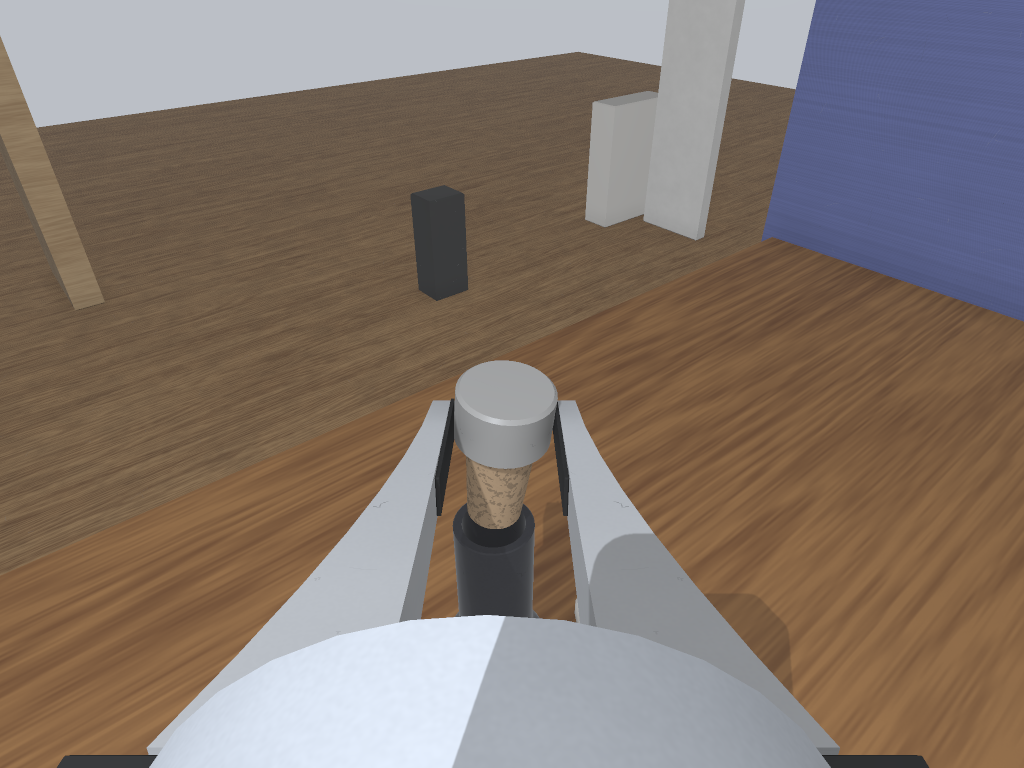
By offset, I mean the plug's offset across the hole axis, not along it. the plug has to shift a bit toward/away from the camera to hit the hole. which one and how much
away, 1.1 mm

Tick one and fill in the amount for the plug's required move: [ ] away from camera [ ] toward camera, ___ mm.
Away from camera, 1.1 mm

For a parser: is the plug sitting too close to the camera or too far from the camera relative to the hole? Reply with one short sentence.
It is too close to the camera.

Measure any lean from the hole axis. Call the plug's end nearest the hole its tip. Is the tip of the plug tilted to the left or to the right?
The tip is tilted to the left.

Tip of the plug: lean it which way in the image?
Right

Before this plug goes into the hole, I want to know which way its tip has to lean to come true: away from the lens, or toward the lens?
Toward the lens
